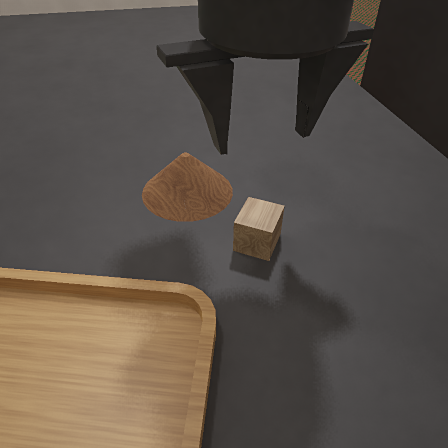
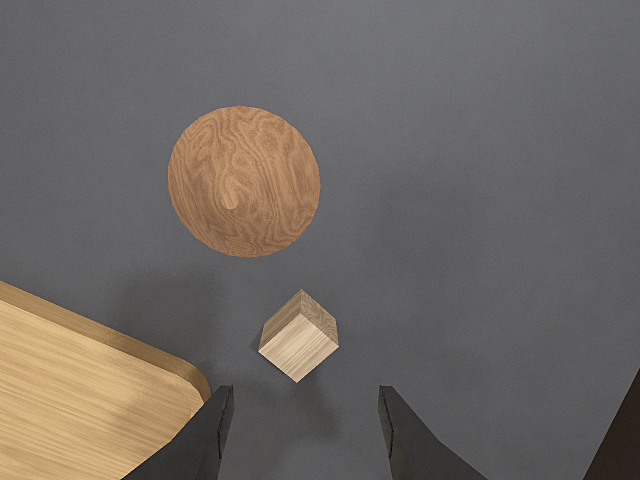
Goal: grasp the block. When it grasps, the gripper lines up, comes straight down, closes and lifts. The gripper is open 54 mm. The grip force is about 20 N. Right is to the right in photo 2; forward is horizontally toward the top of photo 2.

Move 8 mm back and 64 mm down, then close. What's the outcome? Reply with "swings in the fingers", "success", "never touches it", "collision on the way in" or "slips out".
success

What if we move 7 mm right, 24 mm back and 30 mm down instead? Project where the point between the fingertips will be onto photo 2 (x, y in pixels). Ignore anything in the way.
(321, 392)

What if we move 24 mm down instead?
(307, 357)

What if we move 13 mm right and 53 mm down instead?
(332, 323)

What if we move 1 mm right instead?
(310, 397)
